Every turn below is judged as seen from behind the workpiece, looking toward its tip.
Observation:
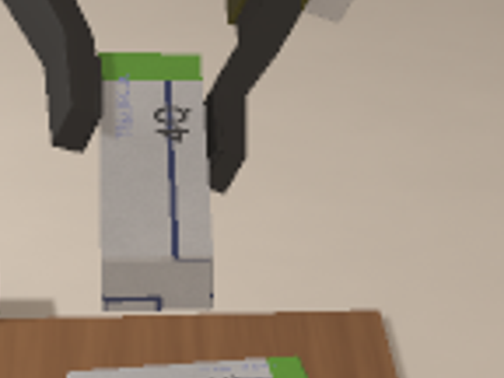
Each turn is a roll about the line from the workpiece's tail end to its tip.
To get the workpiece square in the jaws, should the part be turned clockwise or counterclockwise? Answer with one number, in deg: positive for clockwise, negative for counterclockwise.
-22
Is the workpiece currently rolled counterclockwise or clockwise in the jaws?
Clockwise
